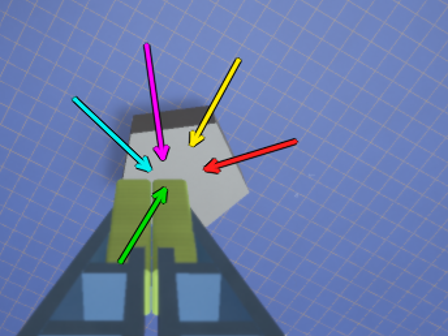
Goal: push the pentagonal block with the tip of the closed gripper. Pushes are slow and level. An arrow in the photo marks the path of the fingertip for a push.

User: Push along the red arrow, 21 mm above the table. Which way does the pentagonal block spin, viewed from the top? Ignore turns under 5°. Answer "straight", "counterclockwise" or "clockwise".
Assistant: straight
